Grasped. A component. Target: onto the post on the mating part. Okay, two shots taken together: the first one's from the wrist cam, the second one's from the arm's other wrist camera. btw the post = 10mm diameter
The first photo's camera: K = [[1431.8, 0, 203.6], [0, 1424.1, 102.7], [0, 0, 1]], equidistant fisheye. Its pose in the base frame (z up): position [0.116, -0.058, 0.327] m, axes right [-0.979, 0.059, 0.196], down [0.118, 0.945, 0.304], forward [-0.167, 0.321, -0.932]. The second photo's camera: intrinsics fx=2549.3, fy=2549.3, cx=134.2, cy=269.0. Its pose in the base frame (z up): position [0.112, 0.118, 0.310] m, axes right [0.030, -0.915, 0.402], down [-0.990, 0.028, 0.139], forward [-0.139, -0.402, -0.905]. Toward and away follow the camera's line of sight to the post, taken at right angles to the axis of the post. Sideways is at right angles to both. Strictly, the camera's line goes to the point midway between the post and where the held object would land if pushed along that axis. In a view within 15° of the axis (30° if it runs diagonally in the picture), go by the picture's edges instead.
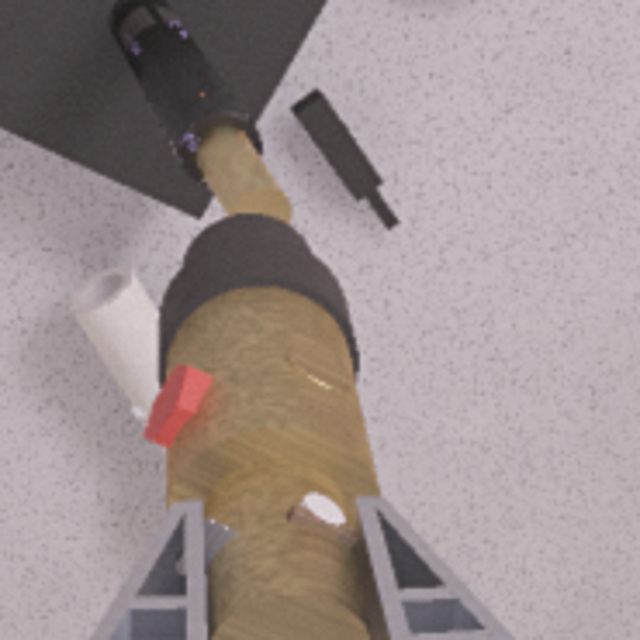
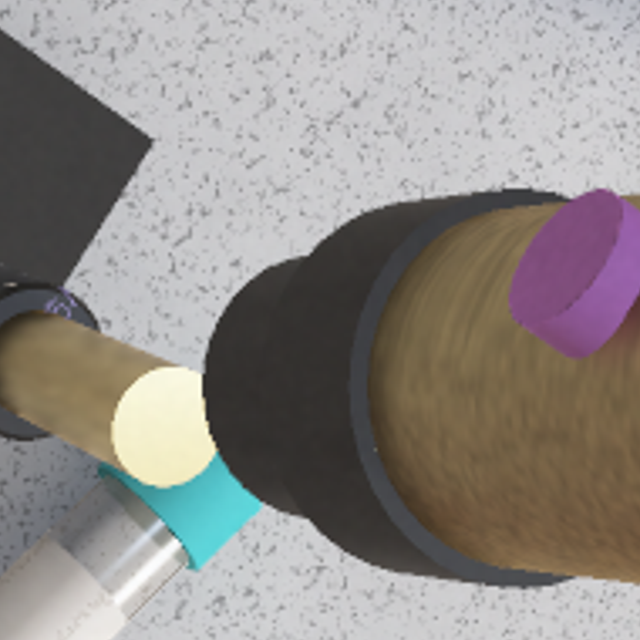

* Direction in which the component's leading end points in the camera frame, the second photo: [-0.40, 0.04, 0.91]
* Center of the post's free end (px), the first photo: (262, 215)
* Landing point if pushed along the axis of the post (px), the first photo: (215, 213)
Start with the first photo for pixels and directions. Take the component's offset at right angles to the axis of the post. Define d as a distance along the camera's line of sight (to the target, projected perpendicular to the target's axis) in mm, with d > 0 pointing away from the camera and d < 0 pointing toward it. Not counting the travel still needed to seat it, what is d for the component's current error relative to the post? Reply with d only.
-4.4
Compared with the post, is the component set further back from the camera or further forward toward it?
Further forward
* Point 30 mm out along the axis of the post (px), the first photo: (312, 296)
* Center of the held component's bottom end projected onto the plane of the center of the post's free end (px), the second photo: (187, 335)
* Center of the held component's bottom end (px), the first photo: (248, 274)
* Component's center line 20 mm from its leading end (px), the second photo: (461, 387)
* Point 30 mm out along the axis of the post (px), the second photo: (343, 509)
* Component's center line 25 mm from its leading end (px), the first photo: (257, 357)
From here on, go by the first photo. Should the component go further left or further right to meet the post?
right
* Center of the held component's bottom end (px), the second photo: (319, 386)
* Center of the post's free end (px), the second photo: (168, 426)
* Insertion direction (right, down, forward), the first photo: [-0.20, -0.30, 0.93]
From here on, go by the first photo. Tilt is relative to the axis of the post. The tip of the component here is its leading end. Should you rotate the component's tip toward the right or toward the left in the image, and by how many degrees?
Toward the left, 9°
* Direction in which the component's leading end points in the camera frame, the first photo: [-0.02, -0.32, 0.95]
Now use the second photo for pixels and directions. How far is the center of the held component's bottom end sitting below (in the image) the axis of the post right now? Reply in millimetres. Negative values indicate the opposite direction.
-7.5
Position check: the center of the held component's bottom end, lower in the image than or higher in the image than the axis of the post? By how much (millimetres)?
7.5 mm higher
